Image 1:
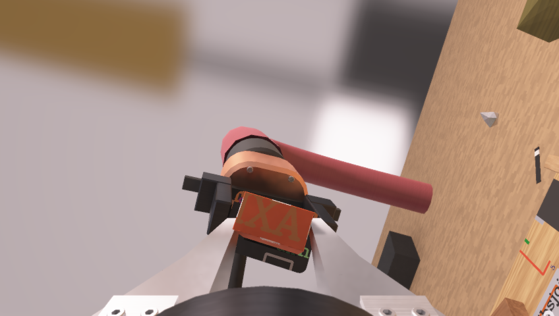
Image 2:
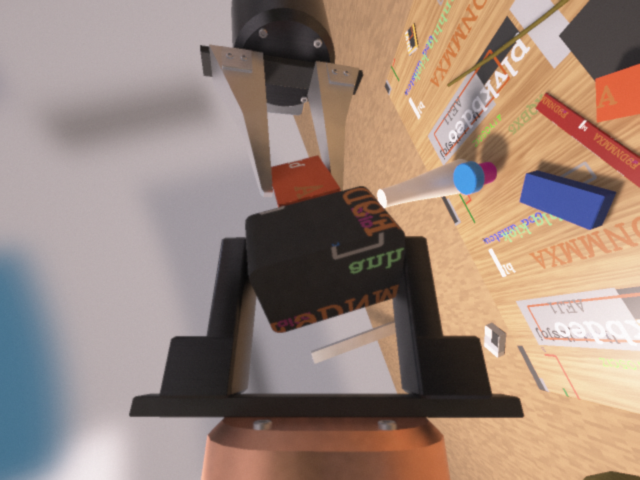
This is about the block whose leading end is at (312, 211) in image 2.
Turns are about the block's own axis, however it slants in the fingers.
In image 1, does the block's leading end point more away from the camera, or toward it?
away

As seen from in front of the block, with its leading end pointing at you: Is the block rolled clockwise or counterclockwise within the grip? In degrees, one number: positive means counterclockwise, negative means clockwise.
17

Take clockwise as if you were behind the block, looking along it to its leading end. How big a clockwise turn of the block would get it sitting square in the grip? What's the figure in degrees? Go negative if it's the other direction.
-17

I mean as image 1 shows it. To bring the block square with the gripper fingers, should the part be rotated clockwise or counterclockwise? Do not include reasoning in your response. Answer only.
counterclockwise

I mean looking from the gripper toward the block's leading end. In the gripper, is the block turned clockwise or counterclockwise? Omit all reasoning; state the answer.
clockwise
